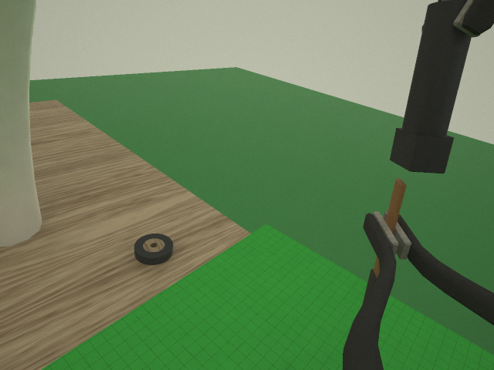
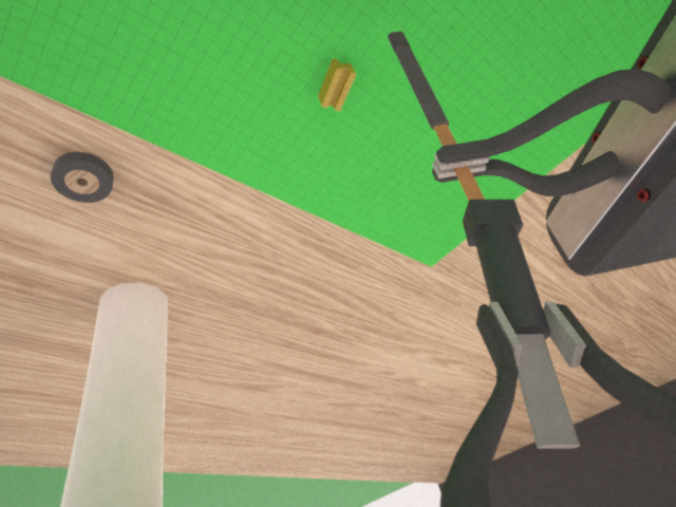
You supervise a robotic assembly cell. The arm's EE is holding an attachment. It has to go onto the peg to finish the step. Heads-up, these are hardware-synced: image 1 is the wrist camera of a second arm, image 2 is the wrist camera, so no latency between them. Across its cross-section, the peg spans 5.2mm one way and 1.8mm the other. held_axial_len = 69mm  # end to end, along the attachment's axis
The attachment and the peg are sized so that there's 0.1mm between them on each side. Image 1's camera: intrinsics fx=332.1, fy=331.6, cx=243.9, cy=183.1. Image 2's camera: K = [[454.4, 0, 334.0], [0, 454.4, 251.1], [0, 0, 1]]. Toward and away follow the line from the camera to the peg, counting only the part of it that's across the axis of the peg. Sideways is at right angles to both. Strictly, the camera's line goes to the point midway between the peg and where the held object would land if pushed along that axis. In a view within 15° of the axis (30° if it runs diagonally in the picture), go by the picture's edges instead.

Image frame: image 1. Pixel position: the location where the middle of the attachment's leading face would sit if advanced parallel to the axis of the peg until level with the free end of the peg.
(411, 182)
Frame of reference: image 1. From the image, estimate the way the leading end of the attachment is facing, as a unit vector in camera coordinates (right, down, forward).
[-0.07, 0.95, 0.31]
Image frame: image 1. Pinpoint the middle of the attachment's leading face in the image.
(415, 166)
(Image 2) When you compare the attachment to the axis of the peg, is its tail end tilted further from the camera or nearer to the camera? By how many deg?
9 deg nearer
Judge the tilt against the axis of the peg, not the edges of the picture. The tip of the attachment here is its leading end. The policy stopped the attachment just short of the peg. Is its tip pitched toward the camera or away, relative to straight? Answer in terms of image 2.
Its tip is pitched away from the camera.
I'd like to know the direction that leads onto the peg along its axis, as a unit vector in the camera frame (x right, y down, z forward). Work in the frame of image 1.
[0.00, 0.88, 0.48]
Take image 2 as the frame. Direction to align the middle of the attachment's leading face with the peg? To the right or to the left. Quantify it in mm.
1 mm left
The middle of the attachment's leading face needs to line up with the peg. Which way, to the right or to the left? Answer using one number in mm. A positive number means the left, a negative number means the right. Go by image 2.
1
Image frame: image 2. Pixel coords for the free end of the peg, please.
(478, 203)
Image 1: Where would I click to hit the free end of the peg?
(401, 182)
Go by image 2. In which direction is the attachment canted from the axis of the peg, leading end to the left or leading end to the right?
Right
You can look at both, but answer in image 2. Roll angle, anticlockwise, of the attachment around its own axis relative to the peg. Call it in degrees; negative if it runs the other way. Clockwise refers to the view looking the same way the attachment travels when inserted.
0
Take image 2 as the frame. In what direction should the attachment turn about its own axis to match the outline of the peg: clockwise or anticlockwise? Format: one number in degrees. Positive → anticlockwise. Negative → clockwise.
0
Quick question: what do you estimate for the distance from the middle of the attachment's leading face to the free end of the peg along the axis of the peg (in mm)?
5
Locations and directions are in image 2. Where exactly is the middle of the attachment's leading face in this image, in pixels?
(487, 210)
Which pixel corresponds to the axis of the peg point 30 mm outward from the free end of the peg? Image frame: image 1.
(427, 81)
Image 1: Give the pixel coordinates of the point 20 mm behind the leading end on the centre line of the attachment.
(431, 97)
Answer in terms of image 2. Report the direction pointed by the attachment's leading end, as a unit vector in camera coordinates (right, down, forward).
[-0.01, -0.79, 0.62]
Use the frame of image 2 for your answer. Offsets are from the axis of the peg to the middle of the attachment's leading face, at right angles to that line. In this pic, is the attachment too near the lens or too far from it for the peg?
Too near
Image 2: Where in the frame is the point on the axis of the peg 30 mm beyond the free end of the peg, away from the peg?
(518, 283)
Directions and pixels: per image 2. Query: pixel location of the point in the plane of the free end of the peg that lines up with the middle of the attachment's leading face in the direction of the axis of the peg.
(481, 197)
